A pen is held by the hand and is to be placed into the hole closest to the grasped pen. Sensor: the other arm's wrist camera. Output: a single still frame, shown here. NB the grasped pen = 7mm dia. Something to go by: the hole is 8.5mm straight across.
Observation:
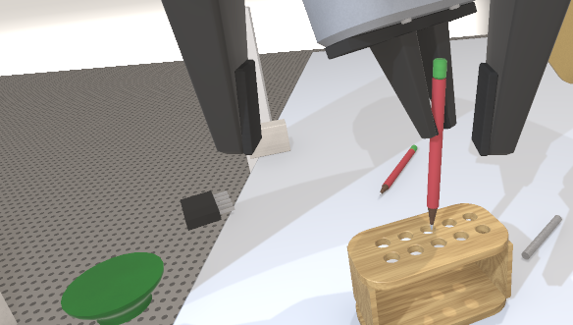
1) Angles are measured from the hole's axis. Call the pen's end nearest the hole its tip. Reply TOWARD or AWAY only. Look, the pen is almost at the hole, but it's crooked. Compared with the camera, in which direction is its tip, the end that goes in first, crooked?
TOWARD

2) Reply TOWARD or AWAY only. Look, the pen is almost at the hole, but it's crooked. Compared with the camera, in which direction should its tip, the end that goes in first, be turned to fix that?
AWAY

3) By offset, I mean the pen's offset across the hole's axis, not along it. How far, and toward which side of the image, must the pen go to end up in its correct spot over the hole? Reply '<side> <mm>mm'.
left 2.1mm

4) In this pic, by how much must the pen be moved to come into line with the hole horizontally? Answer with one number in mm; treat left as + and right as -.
+2.1 mm

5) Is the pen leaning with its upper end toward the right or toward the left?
Its upper end is leaning toward the right.

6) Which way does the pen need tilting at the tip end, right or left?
Right

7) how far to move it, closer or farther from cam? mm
farther, 2.5 mm
